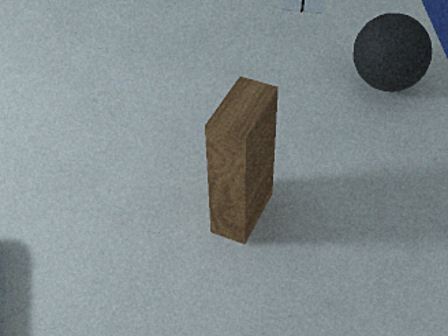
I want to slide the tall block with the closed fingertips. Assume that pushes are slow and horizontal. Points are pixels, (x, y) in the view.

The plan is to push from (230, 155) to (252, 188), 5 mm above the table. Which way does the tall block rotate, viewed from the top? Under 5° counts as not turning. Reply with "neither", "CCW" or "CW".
CW
